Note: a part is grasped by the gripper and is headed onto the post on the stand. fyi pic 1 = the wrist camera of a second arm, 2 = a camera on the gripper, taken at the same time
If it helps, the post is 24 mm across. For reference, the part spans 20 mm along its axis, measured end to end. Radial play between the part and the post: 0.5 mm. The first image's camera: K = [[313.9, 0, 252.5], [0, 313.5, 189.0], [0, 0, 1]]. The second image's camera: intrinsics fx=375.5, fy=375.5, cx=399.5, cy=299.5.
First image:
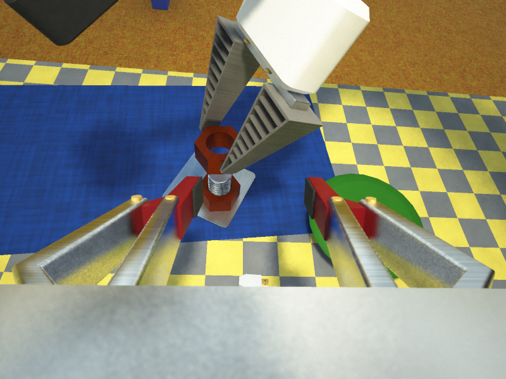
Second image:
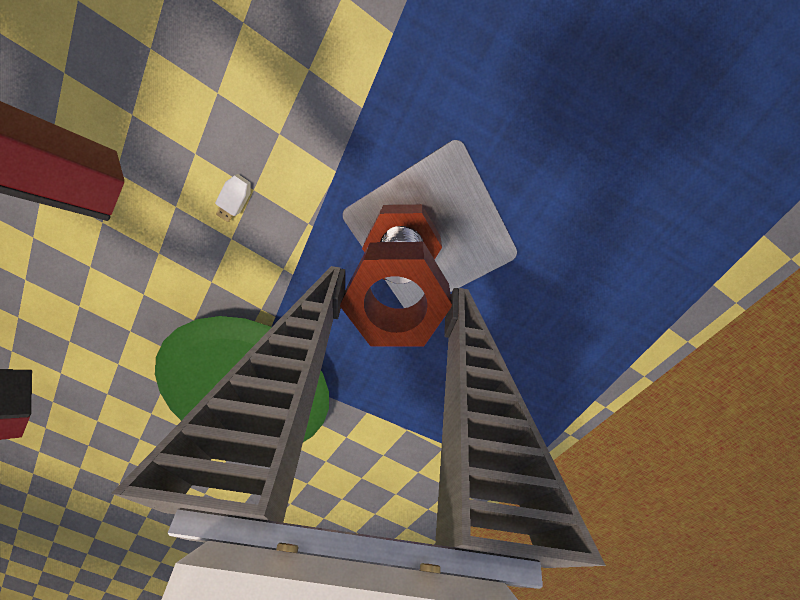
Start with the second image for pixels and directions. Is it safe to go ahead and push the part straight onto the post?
Yes. It's lined up and straight, so push it straight on.
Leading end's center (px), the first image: (219, 157)
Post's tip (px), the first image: (219, 172)
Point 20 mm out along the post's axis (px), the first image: (220, 160)
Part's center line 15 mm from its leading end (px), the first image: (220, 146)
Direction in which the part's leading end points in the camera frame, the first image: [-0.11, 0.54, 0.84]
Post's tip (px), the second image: (399, 263)
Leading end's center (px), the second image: (398, 283)
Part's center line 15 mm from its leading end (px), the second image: (396, 299)
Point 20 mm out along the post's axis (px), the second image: (397, 280)
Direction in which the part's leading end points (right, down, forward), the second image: [0.05, -0.46, 0.89]
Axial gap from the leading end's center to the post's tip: 24.4 mm
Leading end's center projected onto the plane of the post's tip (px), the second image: (400, 263)
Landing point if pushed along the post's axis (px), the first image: (219, 172)
